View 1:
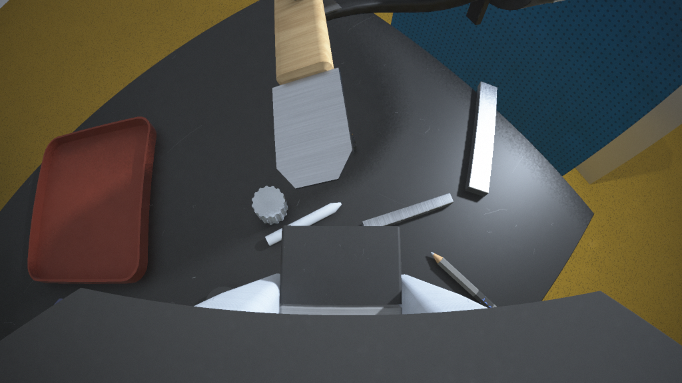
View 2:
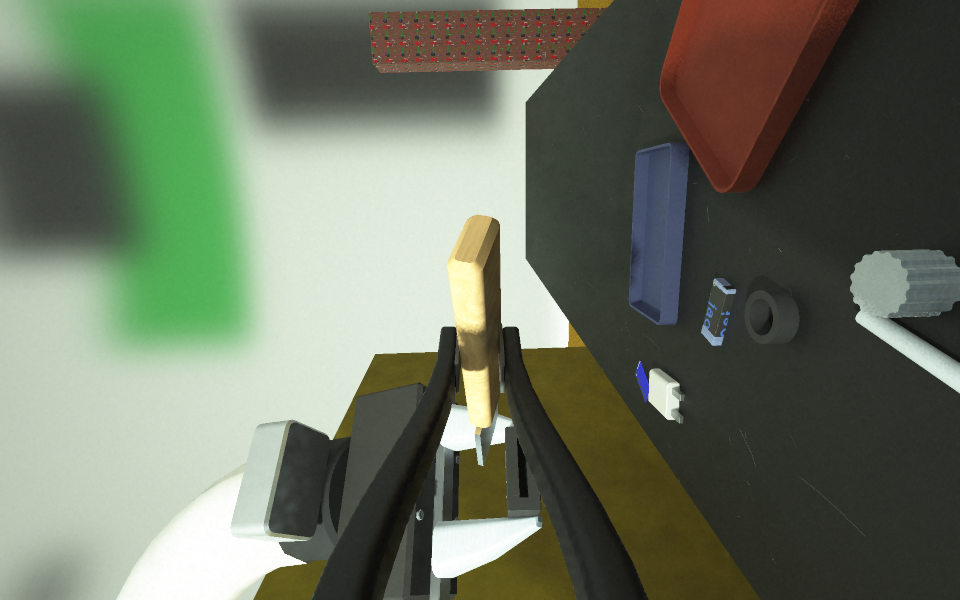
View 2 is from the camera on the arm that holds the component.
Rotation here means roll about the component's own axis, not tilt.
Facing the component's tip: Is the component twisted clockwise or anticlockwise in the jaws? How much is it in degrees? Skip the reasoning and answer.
Anticlockwise, 16°
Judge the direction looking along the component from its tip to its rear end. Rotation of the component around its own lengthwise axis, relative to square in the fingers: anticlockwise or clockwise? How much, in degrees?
Anticlockwise, 16°
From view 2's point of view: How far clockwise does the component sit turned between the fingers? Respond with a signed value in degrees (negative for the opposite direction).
16
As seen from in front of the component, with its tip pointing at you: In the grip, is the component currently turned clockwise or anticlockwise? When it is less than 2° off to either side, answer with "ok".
Anticlockwise
